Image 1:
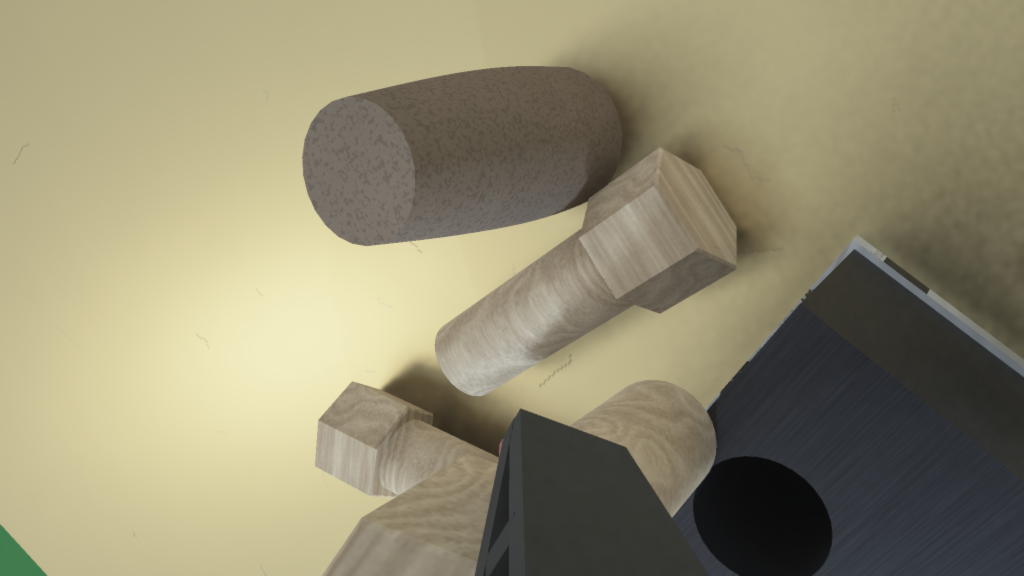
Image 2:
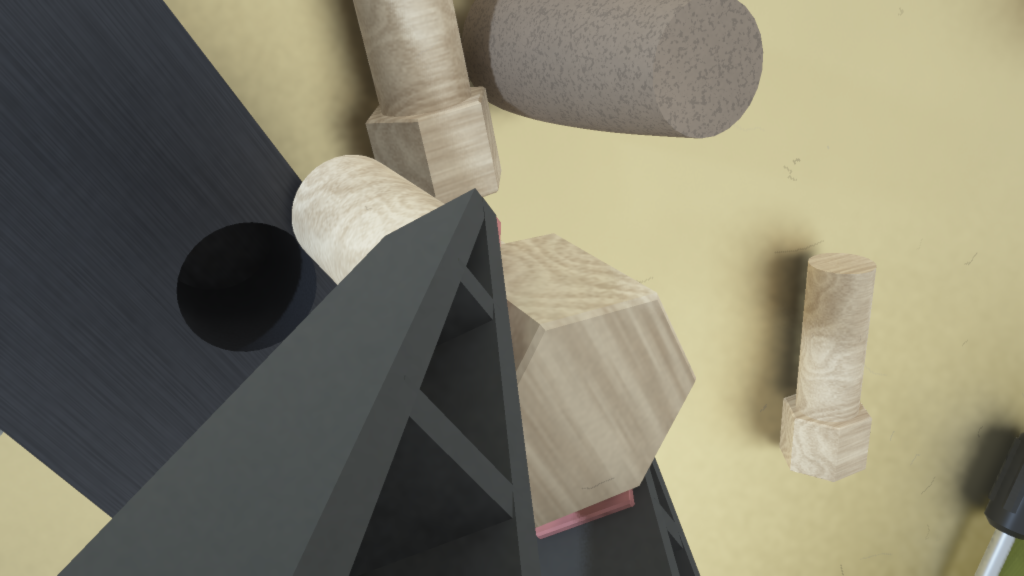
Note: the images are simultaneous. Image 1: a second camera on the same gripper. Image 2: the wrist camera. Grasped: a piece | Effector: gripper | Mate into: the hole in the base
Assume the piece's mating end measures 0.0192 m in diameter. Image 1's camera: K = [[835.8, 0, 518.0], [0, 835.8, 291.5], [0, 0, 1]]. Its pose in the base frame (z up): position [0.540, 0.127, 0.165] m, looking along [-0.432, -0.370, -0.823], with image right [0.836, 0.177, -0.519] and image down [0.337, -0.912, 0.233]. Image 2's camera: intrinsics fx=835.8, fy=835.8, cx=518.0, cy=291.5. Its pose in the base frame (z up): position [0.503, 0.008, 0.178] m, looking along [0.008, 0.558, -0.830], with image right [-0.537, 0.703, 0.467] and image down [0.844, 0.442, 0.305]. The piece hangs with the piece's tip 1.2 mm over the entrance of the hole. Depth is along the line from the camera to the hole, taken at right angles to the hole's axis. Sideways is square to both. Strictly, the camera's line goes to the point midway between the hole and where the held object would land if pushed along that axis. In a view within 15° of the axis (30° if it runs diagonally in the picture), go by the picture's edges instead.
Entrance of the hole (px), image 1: (759, 521)
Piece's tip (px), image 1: (658, 437)
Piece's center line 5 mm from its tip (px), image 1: (647, 446)
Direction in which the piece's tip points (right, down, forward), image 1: [0.47, -0.15, 0.87]
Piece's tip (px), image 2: (349, 212)
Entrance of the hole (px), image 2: (249, 288)
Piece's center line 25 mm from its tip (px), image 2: (413, 265)
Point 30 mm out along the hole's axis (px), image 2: (294, 357)
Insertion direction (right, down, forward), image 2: [-0.47, -0.30, 0.83]
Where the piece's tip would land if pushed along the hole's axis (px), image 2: (347, 210)
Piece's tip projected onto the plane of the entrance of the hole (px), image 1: (660, 434)
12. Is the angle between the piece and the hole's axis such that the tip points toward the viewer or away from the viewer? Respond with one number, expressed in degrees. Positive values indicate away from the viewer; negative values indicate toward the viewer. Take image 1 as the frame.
6
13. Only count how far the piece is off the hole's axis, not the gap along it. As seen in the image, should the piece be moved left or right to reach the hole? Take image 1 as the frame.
Right
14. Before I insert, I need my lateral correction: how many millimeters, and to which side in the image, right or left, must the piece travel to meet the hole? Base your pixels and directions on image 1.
20.2 mm, right
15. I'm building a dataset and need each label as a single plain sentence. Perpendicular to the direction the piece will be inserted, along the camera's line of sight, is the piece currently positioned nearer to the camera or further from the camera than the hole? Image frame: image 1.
It is positioned nearer to the camera.
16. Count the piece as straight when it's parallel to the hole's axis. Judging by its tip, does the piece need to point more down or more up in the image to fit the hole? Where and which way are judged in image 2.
down
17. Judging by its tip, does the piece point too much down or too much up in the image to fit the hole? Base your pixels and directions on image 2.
up
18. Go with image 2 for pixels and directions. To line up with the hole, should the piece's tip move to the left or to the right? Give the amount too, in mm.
17.0 mm left
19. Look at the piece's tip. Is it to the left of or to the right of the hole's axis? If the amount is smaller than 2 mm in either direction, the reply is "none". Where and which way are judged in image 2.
Right
